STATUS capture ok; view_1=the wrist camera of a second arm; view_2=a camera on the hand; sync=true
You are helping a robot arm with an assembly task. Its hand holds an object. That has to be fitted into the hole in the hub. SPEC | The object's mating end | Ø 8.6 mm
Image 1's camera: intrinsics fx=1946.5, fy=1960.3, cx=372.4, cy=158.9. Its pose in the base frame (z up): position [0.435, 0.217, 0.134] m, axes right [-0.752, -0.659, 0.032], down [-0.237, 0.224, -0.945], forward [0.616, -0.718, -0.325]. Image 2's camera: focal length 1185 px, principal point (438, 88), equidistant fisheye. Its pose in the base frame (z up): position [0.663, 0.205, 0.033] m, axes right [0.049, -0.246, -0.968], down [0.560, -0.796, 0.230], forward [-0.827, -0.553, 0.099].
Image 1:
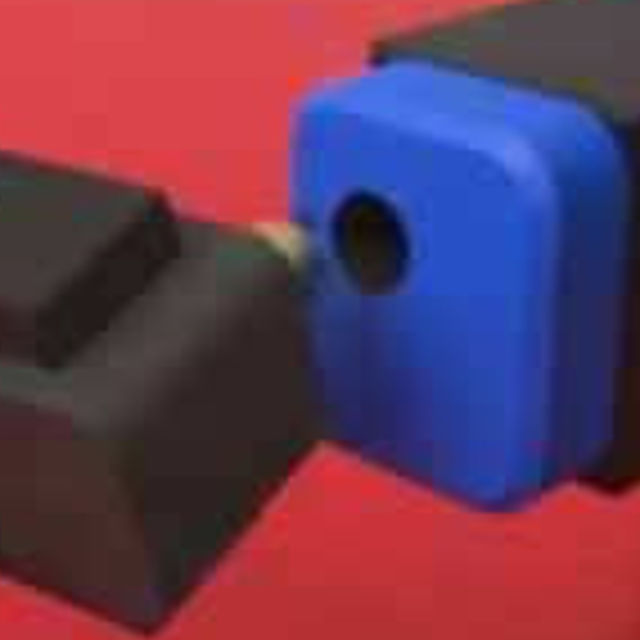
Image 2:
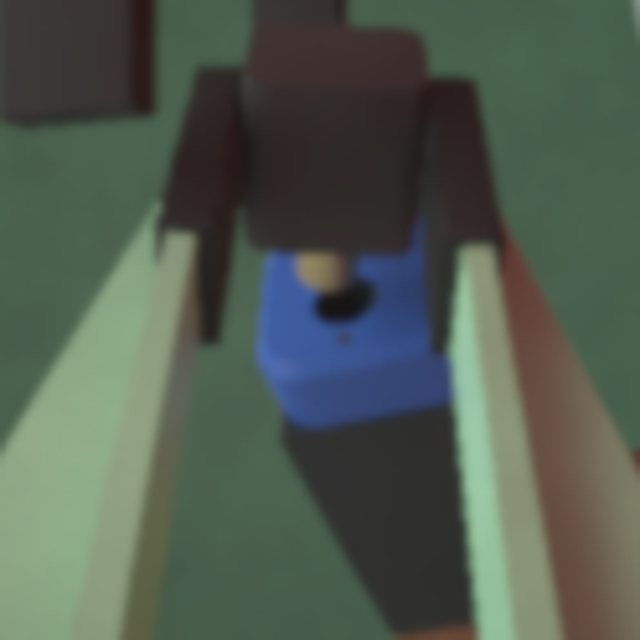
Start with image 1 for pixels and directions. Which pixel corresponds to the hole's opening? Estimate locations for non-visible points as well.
(369, 243)
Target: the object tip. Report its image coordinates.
(292, 259)
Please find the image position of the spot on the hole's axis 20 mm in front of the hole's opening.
(210, 305)
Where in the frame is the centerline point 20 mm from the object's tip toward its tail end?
(153, 402)
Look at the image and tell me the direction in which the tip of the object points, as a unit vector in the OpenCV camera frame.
[0.54, -0.55, 0.64]
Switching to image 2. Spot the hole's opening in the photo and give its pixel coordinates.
(344, 300)
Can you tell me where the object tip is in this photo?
(327, 272)
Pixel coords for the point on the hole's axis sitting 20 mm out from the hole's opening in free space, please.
(300, 194)
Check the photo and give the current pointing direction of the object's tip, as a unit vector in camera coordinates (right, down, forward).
[-0.08, 0.89, 0.46]
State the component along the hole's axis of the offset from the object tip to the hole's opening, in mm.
7.8
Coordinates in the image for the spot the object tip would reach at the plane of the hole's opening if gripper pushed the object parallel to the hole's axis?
(344, 311)
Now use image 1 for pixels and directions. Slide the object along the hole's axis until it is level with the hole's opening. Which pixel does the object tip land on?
(351, 236)
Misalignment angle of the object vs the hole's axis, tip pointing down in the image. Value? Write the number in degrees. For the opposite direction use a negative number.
-20
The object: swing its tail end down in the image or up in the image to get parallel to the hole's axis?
up
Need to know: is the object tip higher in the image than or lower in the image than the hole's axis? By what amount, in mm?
1.1 mm higher
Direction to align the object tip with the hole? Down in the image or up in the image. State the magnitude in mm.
1.1 mm down
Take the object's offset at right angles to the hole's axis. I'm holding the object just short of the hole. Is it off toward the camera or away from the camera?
It's off away from the camera.
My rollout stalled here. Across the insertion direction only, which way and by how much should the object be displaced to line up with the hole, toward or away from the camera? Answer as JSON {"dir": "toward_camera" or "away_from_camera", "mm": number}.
{"dir": "toward_camera", "mm": 1.9}
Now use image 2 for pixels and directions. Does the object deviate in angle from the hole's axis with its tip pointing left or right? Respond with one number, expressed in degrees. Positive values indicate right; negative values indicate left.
-20
